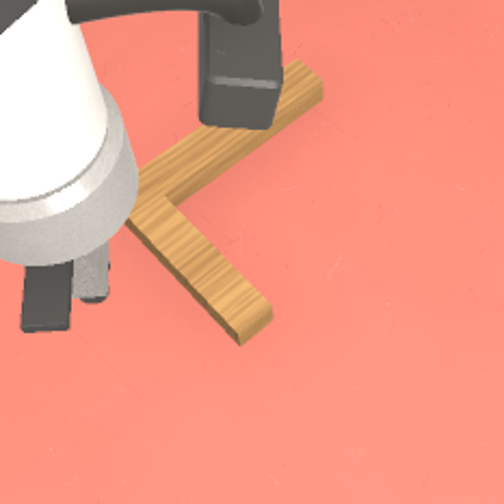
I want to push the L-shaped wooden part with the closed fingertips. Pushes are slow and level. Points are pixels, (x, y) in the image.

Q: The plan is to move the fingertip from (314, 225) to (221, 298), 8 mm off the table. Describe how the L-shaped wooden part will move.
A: It slides, and turns clockwise by about 15° (seen from above).

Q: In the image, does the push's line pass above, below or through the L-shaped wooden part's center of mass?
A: Below it

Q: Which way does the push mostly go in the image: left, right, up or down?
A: left
